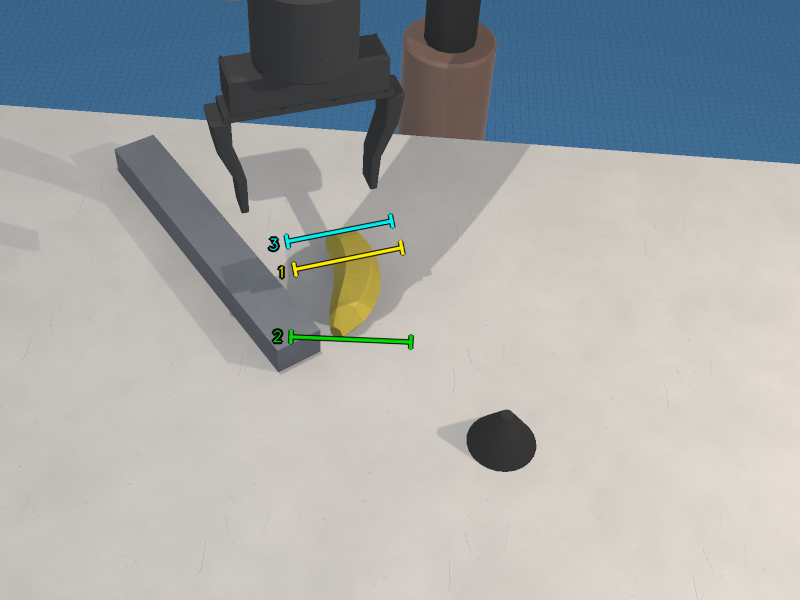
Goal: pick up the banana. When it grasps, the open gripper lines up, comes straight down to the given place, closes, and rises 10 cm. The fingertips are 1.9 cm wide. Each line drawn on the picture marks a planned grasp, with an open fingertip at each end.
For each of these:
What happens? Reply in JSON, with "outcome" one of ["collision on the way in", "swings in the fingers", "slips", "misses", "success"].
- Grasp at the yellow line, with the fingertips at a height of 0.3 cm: {"outcome": "success"}
